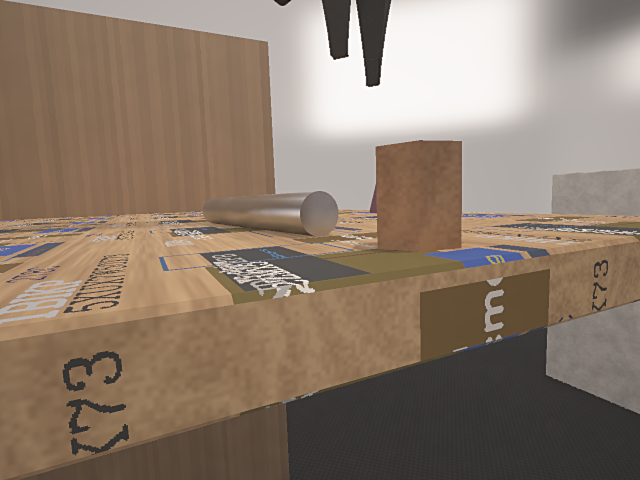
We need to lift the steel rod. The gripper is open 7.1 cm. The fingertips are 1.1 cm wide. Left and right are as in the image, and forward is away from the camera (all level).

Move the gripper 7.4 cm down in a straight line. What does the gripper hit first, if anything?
Nothing
